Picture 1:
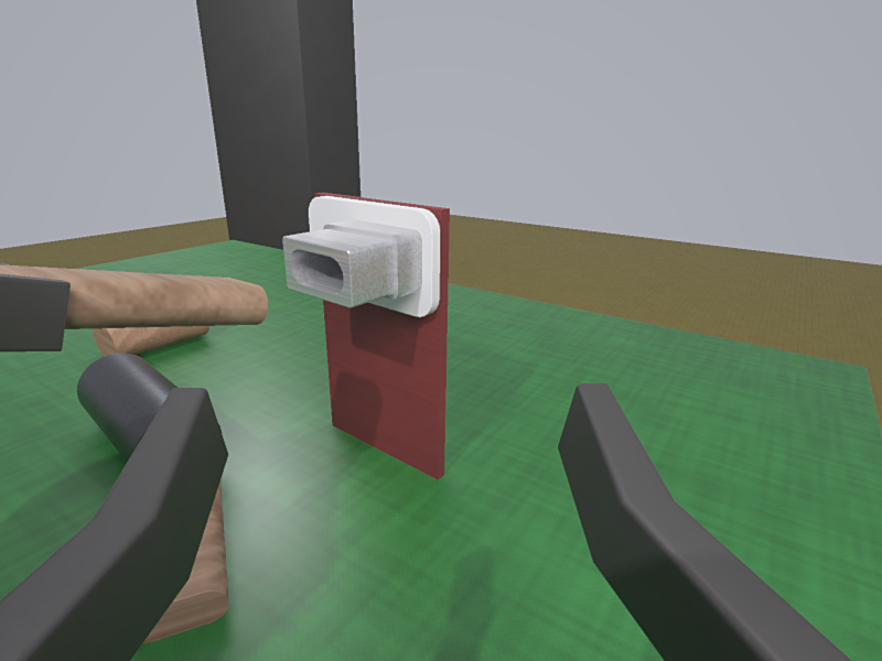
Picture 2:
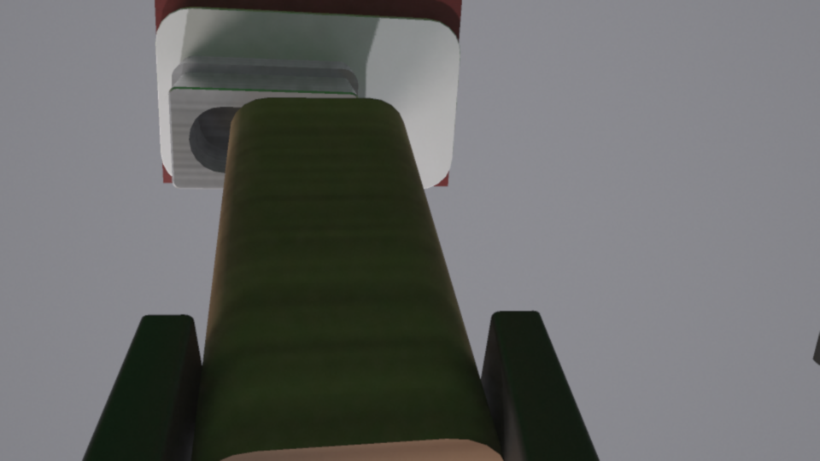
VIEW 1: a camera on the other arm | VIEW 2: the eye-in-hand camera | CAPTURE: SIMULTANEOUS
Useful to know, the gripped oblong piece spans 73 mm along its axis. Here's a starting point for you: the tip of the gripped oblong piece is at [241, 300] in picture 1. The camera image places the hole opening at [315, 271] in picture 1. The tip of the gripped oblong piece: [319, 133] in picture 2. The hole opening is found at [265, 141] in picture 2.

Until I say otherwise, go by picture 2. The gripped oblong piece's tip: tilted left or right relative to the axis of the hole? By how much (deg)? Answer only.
1 degree right

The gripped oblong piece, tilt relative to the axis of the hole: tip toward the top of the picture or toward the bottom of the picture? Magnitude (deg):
15 degrees up

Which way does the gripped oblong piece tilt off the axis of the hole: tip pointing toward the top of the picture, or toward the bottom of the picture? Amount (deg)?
15 degrees up

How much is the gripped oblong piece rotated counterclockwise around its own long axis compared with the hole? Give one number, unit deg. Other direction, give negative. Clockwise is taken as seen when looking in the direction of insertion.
+2

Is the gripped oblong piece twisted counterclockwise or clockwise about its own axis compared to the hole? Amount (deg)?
2 degrees counterclockwise

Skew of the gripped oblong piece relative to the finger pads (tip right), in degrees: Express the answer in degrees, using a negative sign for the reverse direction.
-4

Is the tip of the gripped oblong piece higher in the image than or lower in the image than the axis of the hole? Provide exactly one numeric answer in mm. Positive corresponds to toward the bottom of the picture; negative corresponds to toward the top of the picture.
-6

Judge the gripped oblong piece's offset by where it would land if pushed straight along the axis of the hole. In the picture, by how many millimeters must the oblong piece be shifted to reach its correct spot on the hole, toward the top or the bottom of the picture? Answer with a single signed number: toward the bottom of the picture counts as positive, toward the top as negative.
+6 mm
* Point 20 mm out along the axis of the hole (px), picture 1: [267, 282]
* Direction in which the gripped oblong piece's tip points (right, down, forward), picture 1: [0.59, -0.03, 0.81]
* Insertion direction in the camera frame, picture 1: [0.62, -0.28, 0.73]
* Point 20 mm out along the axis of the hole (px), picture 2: [264, 165]
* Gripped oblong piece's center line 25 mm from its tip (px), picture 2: [326, 212]
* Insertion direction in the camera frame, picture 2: [-0.16, -0.33, 0.93]
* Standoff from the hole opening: 25 mm
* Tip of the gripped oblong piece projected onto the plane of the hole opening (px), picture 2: [312, 108]
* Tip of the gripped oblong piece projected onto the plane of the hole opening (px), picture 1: [301, 285]

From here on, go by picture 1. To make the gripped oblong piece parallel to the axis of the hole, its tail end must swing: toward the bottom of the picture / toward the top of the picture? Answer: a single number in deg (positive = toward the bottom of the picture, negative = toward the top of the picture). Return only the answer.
+14
